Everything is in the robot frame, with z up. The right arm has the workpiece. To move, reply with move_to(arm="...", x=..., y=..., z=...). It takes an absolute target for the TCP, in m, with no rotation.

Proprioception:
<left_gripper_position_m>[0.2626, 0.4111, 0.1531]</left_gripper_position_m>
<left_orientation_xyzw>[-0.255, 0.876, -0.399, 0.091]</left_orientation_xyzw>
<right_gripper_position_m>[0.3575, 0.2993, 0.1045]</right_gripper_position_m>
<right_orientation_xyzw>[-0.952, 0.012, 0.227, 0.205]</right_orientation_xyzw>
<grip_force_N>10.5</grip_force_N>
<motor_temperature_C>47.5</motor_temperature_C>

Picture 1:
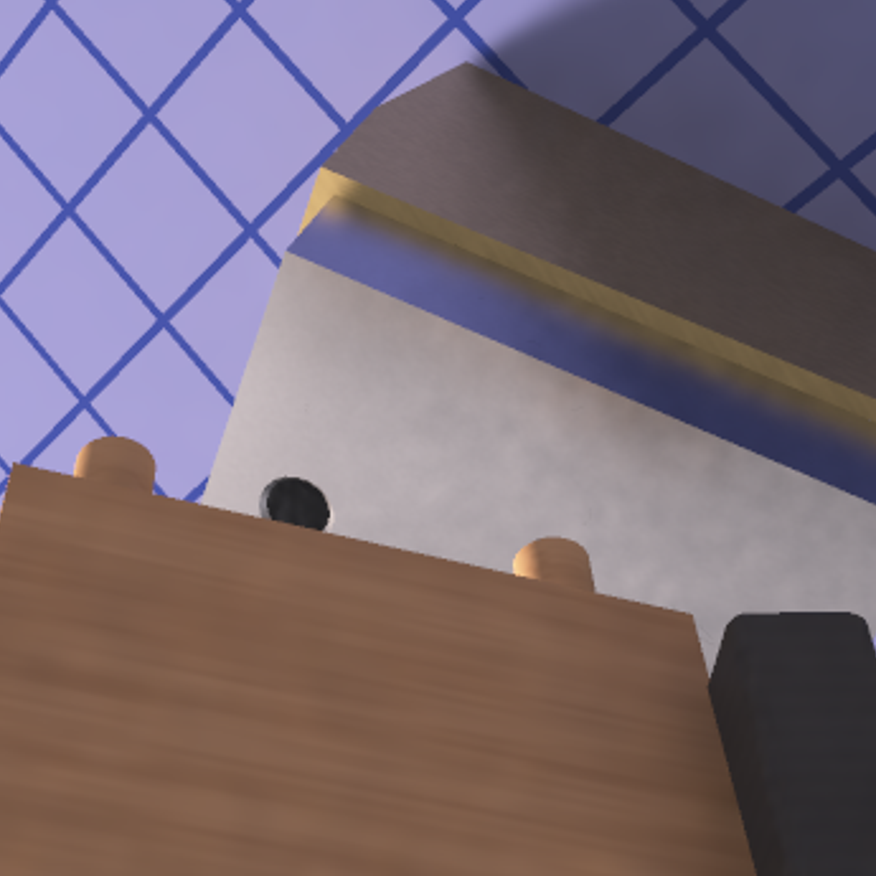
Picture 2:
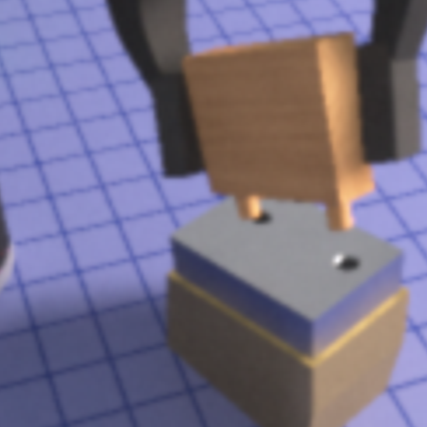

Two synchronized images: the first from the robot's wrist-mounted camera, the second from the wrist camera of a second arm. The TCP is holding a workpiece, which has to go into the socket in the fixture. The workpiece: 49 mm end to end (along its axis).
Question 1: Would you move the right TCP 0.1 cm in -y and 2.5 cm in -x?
move_to(arm="right", x=0.3325, y=0.2983, z=0.1045)
